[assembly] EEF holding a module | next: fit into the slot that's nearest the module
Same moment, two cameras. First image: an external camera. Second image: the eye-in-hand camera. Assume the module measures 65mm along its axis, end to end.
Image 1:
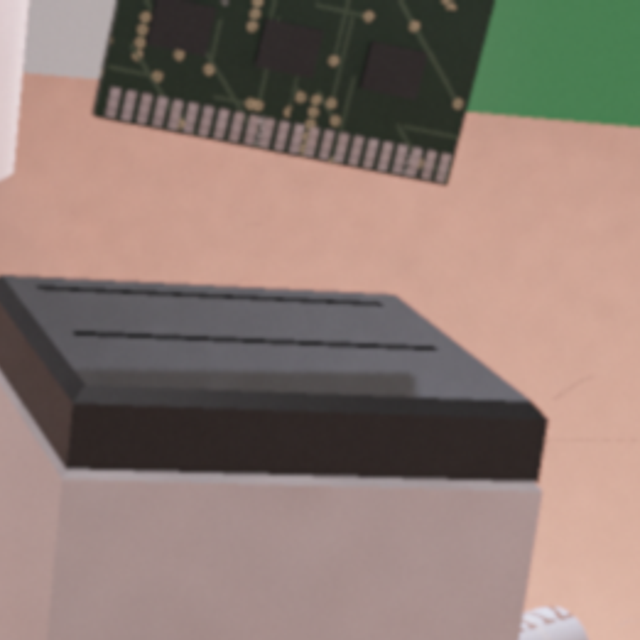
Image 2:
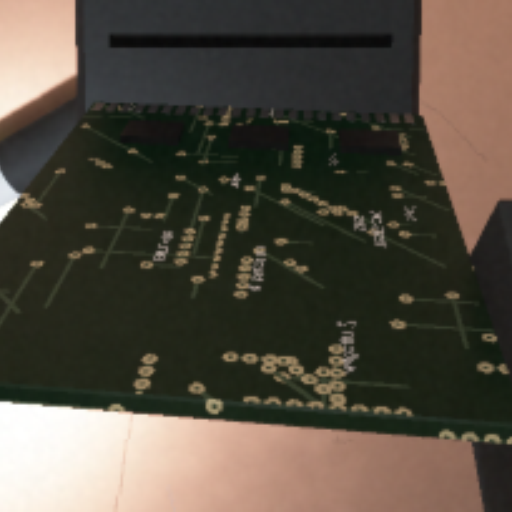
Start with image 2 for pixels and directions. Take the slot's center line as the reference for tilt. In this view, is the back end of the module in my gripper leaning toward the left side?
Yes
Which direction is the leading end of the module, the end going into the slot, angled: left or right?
right
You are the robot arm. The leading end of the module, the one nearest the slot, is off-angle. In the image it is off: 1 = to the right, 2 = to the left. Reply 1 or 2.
1
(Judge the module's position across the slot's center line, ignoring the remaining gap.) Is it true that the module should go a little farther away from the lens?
No
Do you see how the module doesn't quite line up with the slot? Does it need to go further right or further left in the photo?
It needs to go further right.
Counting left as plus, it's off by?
1.1 mm
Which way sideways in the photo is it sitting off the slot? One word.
left
